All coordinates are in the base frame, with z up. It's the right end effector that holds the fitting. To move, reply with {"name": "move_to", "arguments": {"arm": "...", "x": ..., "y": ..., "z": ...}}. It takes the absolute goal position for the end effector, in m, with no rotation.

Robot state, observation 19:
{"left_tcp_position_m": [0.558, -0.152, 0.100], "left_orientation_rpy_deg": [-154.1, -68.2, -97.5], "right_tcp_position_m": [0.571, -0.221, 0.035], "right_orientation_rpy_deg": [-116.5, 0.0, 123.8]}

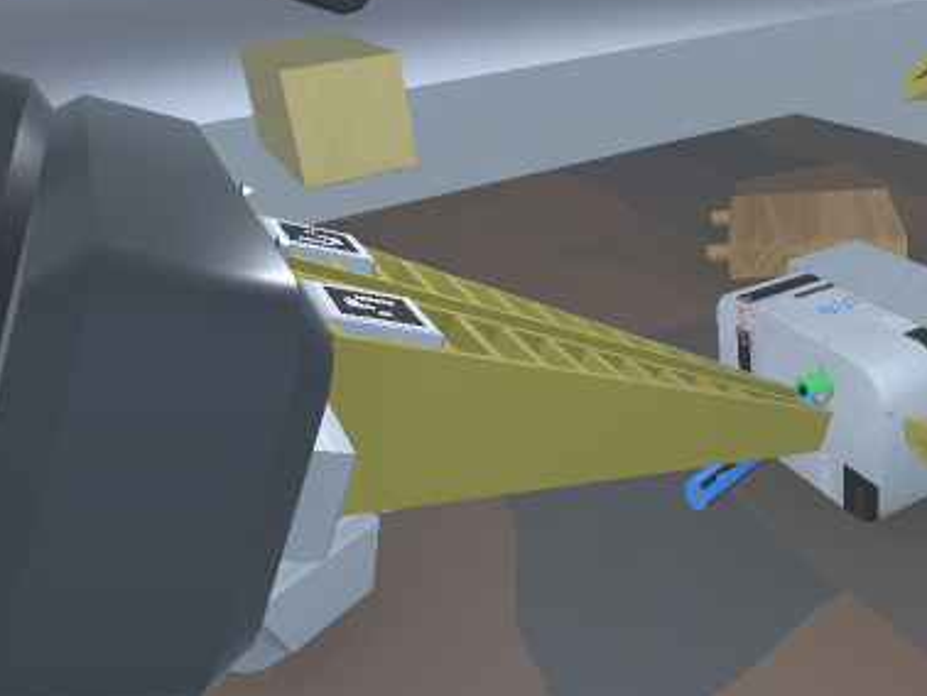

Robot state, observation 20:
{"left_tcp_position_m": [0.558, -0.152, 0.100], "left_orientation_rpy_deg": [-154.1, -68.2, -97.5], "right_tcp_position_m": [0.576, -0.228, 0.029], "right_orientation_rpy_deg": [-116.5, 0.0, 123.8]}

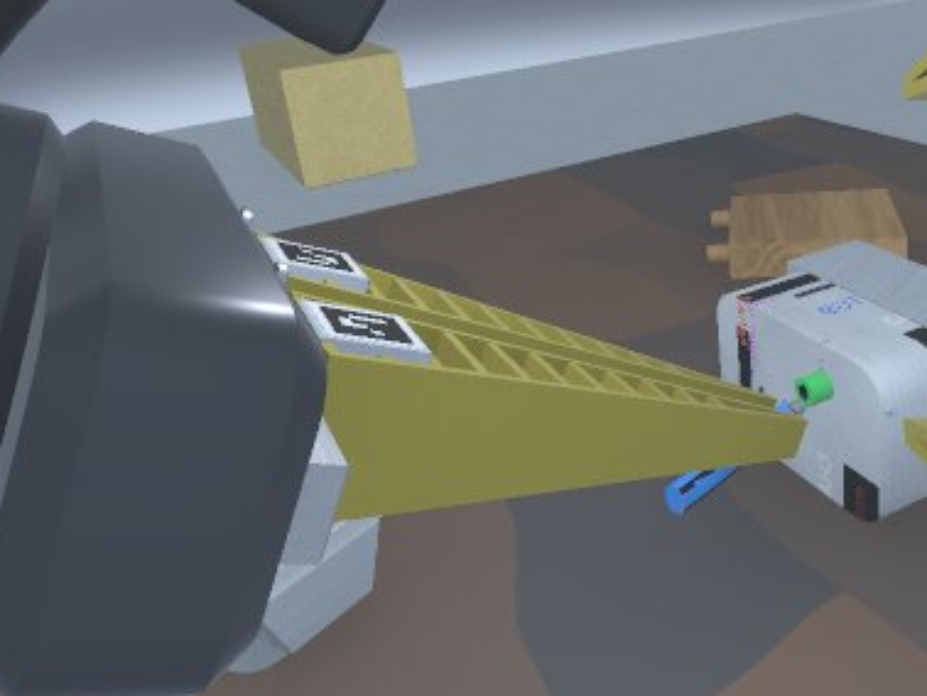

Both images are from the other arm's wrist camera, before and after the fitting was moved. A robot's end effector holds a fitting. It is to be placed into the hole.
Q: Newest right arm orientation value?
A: [-116.5, 0.0, 123.8]
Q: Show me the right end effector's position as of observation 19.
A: [0.571, -0.221, 0.035]
